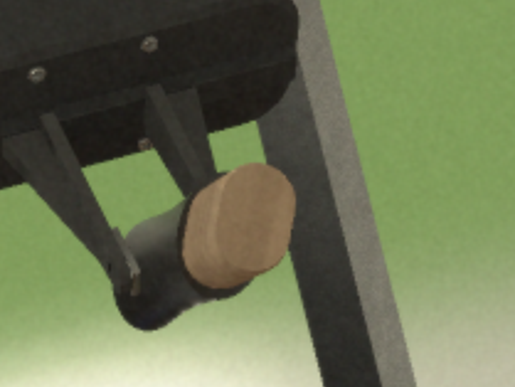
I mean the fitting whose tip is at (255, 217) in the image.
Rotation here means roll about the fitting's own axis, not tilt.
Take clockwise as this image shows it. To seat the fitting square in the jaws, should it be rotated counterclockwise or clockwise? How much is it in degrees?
counterclockwise, 27°
